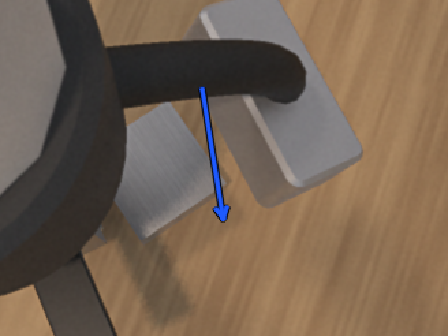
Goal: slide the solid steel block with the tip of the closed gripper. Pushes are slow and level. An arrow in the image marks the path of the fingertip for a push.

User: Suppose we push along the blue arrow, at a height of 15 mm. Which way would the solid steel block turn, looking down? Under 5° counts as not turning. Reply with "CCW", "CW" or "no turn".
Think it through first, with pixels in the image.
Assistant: The push goes from (202, 88) to (223, 218).
In the image, it goes mostly down.
The center of mass is at (155, 173).
The push's line passes right of the center of mass.
Pushing down, right of the center of mass, turns it clockwise.
Answer: CW
